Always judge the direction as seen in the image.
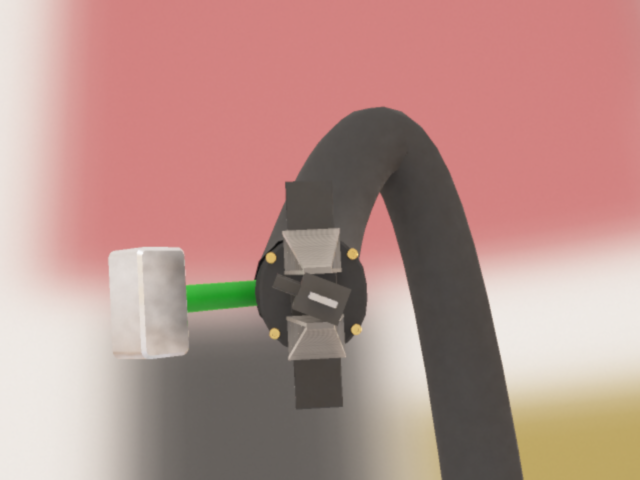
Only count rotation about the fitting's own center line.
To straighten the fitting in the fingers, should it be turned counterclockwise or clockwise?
counterclockwise
